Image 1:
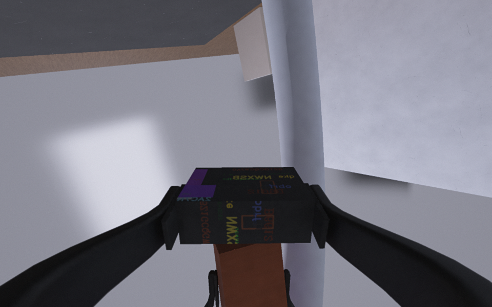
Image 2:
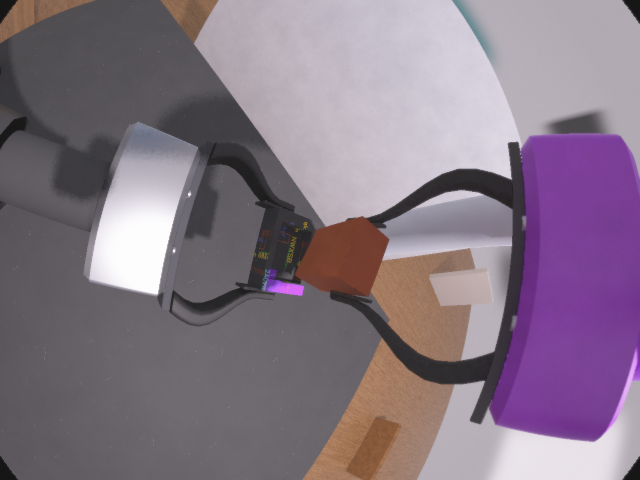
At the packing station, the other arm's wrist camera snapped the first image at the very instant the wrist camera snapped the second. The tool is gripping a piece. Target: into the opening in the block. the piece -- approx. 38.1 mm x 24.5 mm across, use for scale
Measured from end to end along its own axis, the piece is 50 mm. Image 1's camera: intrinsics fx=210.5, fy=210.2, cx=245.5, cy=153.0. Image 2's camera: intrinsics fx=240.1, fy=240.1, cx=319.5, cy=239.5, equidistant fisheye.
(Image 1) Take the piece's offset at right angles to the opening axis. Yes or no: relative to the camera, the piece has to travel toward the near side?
Yes
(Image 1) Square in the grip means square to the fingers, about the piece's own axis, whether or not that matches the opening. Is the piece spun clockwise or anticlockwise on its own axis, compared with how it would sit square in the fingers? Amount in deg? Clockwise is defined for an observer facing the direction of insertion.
18 degrees clockwise
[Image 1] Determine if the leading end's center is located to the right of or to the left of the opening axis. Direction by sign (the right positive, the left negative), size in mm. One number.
-0.2
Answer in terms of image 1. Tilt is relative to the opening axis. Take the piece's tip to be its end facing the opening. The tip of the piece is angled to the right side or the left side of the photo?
It is angled to the left side.
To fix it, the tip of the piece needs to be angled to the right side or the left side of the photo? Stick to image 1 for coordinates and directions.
It needs to be angled to the right side.
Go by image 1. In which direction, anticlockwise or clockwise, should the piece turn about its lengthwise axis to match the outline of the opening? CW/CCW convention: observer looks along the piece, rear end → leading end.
Anticlockwise
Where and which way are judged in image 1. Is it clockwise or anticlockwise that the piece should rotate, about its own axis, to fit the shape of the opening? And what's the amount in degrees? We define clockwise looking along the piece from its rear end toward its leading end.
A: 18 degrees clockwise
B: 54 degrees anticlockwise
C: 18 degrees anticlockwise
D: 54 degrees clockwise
C
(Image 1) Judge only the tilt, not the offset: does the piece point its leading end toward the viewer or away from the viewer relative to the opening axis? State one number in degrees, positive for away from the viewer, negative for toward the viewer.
12
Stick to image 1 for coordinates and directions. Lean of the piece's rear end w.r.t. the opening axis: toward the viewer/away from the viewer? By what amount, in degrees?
12 degrees toward
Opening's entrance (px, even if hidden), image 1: (244, 218)
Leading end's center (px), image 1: (244, 236)
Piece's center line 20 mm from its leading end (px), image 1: (248, 265)
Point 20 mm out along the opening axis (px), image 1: (245, 248)
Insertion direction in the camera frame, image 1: [-0.01, -0.96, -0.29]
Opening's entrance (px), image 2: (291, 254)
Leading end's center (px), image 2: (319, 260)
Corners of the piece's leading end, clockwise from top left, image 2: (317, 229), (341, 246), (321, 291), (294, 275)
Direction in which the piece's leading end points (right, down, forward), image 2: [-0.52, 0.11, 0.85]
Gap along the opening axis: 20.2 mm
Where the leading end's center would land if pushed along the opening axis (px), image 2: (302, 257)
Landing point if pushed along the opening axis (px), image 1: (244, 208)
